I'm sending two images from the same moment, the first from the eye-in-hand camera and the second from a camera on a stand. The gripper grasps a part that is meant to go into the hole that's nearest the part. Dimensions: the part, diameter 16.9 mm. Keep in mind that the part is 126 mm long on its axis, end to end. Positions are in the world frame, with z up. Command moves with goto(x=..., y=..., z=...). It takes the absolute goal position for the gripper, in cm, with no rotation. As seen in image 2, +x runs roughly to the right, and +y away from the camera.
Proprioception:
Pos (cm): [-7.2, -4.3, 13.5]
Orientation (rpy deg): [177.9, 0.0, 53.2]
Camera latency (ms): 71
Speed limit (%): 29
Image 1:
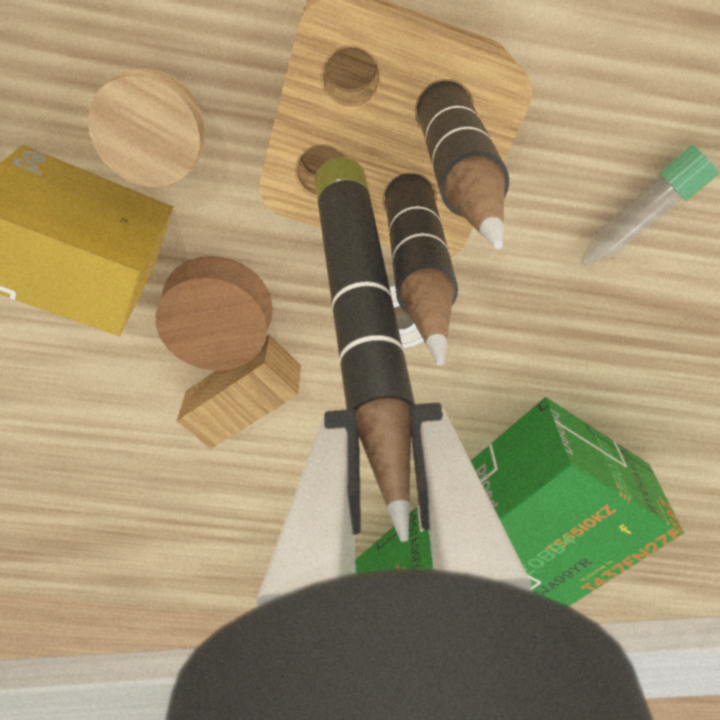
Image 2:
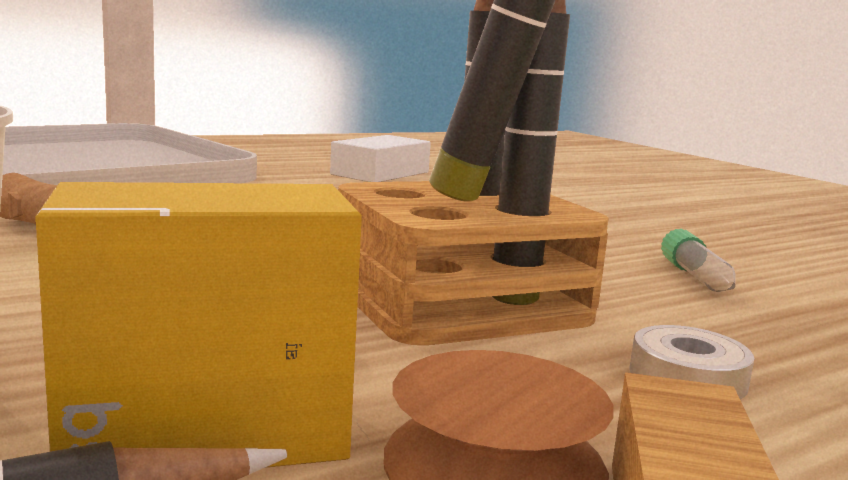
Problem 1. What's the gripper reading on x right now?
-7.2 cm
